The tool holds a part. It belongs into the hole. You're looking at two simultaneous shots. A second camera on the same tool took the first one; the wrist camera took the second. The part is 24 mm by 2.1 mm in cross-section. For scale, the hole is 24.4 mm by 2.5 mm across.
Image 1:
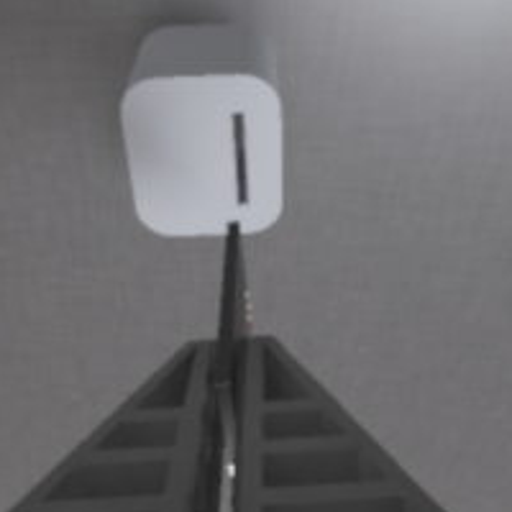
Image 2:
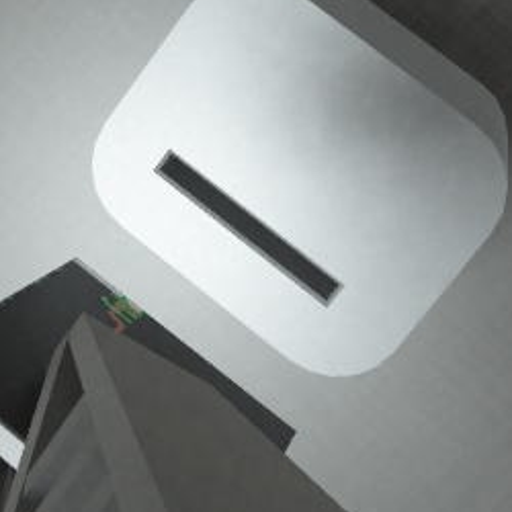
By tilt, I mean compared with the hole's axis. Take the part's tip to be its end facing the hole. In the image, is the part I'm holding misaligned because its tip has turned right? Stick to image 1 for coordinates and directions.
Yes
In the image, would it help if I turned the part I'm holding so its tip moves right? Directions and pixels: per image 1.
No
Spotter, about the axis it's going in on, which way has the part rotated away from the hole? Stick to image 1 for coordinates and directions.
Counterclockwise
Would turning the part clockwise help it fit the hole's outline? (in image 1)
Yes.
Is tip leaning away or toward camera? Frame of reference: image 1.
toward
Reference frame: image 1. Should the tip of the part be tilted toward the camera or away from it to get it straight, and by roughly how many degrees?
Away from the camera, 4°
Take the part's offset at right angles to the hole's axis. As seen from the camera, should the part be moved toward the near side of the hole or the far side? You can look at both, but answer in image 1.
far
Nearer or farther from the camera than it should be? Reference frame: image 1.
nearer
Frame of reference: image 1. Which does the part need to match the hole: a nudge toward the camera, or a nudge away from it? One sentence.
It needs a nudge away from the camera.
